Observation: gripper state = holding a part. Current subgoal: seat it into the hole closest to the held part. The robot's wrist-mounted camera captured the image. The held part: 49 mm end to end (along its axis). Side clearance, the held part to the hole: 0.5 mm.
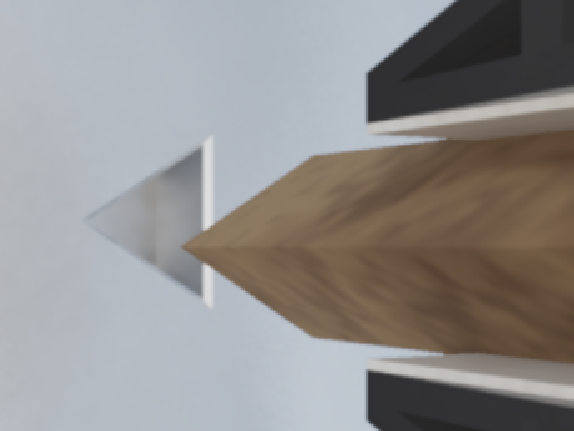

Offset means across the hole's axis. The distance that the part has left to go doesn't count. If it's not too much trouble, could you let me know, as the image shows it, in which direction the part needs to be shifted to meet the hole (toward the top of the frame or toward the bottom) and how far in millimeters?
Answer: Toward the top of the frame, 4 mm
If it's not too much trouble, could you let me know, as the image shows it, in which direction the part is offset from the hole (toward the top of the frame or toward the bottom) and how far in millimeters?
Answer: Toward the bottom of the frame, 4 mm
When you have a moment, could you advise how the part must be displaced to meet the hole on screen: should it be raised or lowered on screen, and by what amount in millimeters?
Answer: Raised, 4 mm
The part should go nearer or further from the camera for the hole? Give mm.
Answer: Further, 8 mm.
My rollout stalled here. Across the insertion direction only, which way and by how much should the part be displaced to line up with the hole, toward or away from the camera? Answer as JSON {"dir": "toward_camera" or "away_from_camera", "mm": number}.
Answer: {"dir": "away_from_camera", "mm": 8}
